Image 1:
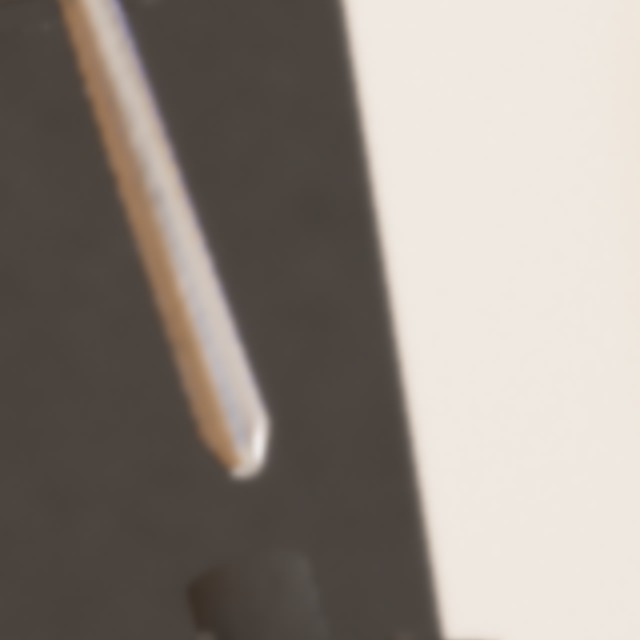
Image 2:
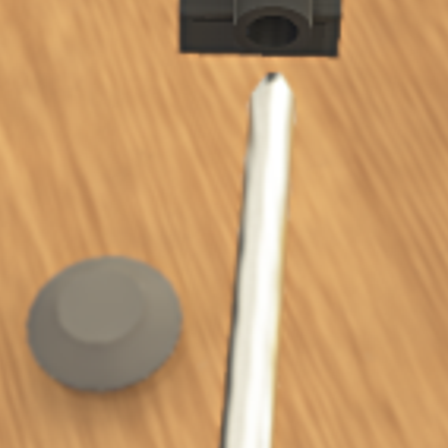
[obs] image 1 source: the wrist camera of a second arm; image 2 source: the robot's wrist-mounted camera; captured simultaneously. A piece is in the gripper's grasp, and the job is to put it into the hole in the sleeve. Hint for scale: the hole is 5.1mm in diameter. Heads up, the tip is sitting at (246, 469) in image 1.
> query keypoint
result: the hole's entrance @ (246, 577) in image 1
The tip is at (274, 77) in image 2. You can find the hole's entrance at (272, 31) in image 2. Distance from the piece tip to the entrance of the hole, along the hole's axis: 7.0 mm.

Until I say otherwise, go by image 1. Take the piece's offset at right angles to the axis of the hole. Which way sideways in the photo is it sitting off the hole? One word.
right
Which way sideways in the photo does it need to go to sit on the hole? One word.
left
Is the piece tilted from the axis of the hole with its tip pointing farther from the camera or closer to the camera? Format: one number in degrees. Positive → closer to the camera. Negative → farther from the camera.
2.7
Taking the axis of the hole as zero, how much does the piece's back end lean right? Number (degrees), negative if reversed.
-3.6
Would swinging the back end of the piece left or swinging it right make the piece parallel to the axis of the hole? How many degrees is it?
Right, 3.6°
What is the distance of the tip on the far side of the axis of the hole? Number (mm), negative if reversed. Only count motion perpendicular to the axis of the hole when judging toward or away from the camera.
-0.1
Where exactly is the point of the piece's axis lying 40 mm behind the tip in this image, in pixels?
(93, 21)
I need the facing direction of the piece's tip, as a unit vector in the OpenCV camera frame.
[0.30, 0.75, -0.60]
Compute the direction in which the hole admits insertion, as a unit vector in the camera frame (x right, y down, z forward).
[0.24, 0.79, -0.56]
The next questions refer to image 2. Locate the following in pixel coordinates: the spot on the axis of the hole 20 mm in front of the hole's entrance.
(270, 204)
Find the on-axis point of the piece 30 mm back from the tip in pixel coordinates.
(251, 375)
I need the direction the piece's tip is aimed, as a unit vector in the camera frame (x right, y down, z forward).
[0.09, -0.84, 0.54]
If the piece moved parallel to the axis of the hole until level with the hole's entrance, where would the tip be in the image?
(275, 20)
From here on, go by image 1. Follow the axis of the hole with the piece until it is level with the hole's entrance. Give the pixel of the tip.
(273, 569)
